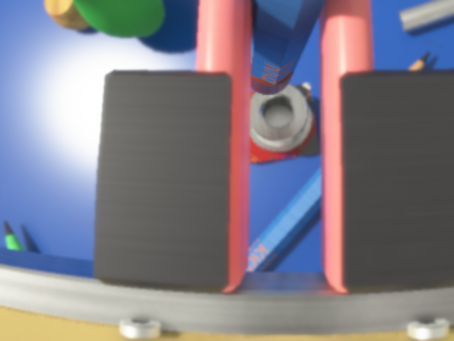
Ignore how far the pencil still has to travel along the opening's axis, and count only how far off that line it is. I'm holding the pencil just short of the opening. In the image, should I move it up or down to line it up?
up
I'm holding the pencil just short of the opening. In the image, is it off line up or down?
down
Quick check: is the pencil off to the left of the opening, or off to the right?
It's off to the left.
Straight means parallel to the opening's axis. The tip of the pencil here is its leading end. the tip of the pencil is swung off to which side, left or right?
left
